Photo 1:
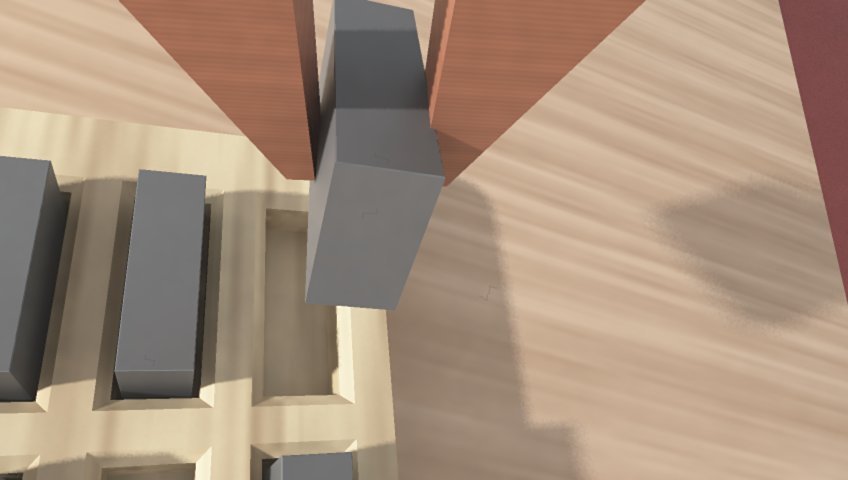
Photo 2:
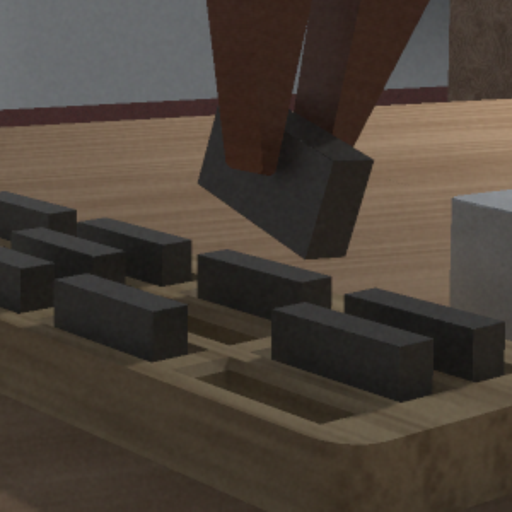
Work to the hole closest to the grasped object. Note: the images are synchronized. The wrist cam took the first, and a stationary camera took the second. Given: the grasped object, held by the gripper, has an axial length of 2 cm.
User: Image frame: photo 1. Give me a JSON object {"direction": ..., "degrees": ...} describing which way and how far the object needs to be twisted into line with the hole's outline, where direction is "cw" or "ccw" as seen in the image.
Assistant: {"direction": "ccw", "degrees": 5}

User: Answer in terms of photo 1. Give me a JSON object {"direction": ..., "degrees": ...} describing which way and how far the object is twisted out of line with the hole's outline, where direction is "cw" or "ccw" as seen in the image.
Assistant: {"direction": "cw", "degrees": 5}

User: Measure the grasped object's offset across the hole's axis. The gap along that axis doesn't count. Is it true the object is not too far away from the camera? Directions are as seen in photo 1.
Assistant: Yes

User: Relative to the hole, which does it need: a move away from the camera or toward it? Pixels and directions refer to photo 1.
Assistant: away

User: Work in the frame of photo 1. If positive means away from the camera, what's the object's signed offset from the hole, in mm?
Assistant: -1 mm

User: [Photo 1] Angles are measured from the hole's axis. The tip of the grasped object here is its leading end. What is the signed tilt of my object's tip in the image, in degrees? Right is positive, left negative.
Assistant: 9°

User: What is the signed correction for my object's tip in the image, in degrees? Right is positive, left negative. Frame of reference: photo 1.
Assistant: -9°

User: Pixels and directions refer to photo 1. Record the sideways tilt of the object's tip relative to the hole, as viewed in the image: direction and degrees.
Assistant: Right, 9°

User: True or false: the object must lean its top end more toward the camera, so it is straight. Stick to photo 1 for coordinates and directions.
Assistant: True
